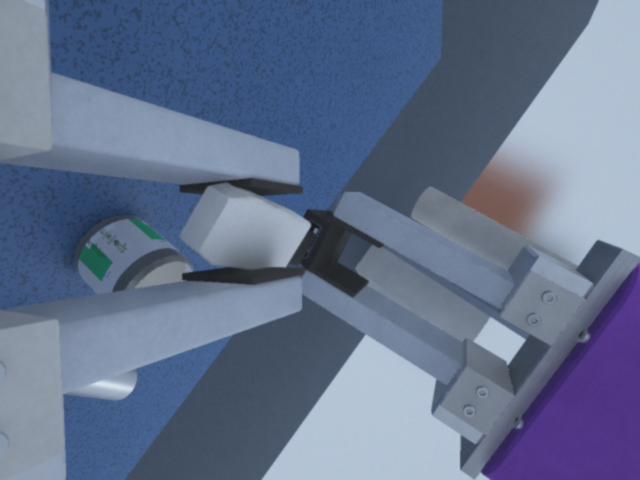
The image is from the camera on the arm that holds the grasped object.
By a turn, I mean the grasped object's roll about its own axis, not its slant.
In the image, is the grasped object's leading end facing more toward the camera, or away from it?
away

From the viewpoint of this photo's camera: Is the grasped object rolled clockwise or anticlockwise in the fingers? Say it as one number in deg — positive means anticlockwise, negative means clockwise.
-32
